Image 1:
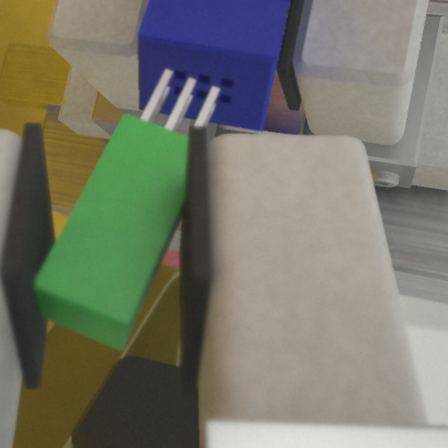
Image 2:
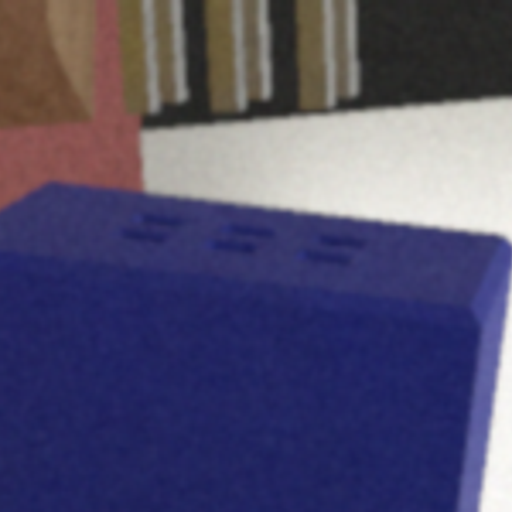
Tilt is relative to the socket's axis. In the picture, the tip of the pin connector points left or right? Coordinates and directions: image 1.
right
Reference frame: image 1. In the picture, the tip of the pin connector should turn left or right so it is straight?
left
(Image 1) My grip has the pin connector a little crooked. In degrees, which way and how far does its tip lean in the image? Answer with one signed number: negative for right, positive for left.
-8.1°
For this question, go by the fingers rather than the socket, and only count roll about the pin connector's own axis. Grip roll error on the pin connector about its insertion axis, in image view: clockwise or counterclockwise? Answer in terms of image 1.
clockwise
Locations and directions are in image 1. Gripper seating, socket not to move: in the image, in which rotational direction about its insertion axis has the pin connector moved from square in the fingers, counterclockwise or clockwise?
Clockwise
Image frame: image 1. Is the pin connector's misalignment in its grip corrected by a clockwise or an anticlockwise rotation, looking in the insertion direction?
Anticlockwise
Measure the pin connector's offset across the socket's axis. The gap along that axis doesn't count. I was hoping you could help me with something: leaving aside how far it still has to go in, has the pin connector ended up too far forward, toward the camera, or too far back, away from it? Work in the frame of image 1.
forward
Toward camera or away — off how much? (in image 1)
3 mm toward the camera.
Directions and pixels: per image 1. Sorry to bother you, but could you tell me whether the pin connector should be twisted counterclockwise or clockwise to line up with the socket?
Counterclockwise
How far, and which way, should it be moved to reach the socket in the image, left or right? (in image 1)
1 mm right
